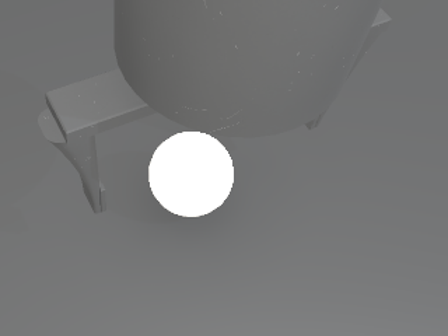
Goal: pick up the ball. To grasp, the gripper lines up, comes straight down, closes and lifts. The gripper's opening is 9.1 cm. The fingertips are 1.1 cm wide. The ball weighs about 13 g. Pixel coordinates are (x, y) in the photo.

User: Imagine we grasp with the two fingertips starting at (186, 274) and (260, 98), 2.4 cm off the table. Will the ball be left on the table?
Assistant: Yes
